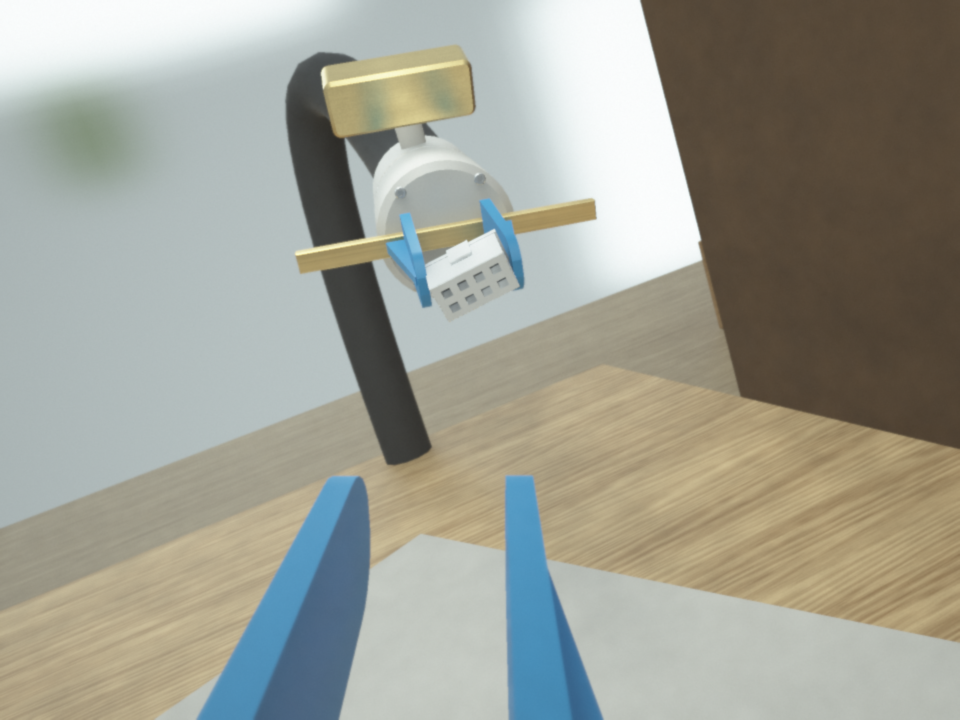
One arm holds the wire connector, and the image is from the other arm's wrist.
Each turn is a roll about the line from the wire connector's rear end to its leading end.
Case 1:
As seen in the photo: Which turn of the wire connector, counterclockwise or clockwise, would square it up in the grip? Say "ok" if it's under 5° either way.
clockwise
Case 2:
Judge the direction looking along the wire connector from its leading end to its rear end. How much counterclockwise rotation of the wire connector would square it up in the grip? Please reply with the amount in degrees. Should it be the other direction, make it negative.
-19
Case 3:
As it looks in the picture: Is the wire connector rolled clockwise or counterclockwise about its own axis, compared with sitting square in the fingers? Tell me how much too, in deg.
19° counterclockwise
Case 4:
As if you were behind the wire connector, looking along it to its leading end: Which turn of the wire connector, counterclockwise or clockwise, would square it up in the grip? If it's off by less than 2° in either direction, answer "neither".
counterclockwise
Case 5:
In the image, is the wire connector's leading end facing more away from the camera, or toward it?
toward
